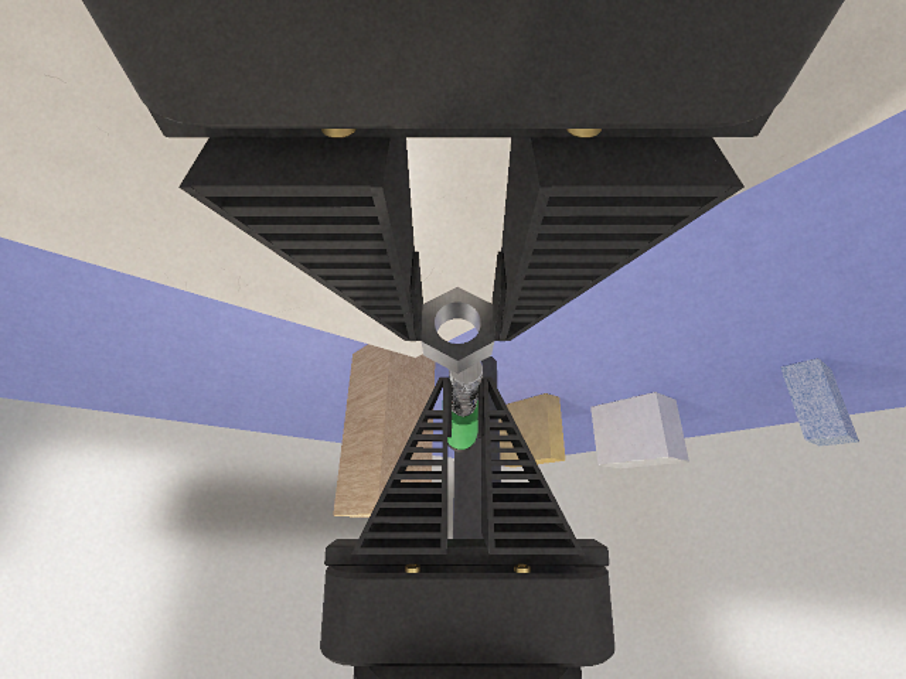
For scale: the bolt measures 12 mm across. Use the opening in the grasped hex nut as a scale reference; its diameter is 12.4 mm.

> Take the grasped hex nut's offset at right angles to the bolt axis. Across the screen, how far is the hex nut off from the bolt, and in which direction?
3.2 mm to the left
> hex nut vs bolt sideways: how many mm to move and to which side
3.2 mm, right
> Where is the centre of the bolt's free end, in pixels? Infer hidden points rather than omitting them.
[466, 368]
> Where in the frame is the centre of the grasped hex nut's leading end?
[457, 337]
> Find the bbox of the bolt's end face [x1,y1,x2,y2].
[449, 352, 482, 383]
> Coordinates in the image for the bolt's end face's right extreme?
[482, 368]
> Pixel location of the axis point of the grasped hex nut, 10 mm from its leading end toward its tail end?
[457, 322]
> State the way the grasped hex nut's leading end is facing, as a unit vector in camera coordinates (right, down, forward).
[0.00, 0.40, 0.91]
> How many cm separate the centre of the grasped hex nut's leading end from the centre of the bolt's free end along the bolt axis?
2.46 cm
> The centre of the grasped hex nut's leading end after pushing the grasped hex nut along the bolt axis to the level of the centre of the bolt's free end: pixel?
[456, 367]
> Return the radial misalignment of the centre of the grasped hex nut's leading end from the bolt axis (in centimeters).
0.32 cm
